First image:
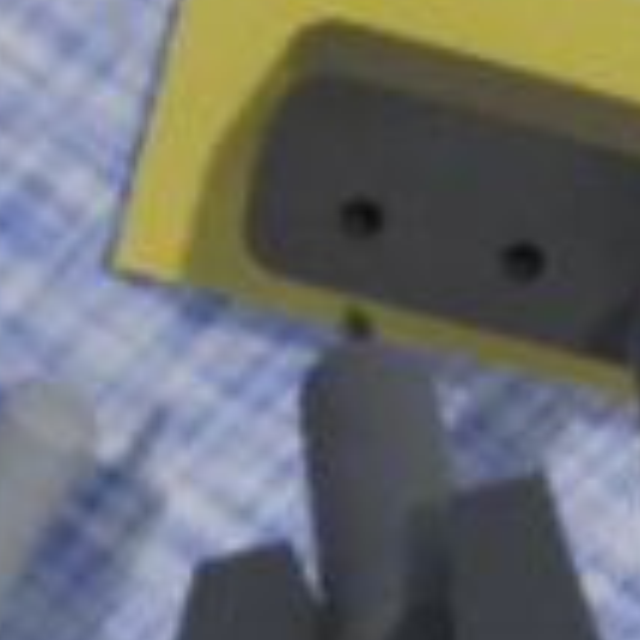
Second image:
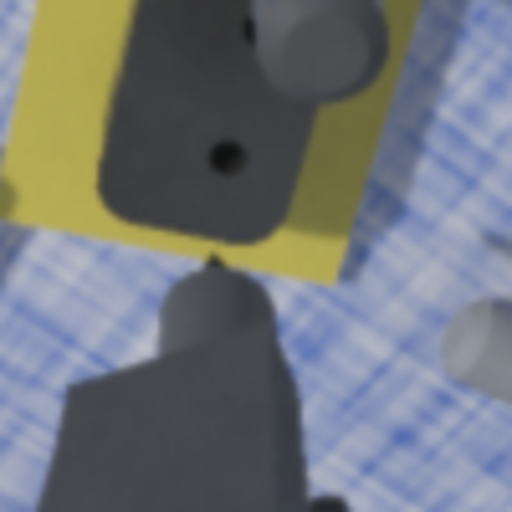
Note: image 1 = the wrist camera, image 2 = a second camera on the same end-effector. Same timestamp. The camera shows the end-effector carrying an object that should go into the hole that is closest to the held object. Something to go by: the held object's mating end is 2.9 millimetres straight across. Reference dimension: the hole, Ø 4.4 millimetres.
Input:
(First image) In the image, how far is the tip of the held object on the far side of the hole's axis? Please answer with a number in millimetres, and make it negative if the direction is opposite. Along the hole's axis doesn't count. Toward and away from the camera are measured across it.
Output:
-2

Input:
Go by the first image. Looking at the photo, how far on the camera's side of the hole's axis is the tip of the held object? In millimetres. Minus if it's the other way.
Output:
2
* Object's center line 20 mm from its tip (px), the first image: (372, 431)
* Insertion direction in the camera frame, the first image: [0.00, -0.55, 0.84]
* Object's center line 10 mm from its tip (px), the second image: (216, 295)
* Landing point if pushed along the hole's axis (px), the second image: (213, 163)
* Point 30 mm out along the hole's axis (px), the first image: (358, 380)
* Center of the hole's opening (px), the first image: (361, 219)
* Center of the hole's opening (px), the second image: (228, 158)
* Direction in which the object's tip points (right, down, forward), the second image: [-0.02, -0.46, 0.89]
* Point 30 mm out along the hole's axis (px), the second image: (231, 297)
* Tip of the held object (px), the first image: (352, 305)
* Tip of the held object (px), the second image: (214, 253)
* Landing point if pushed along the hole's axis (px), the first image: (354, 203)

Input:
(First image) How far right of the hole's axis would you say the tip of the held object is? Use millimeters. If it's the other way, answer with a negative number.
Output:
-1
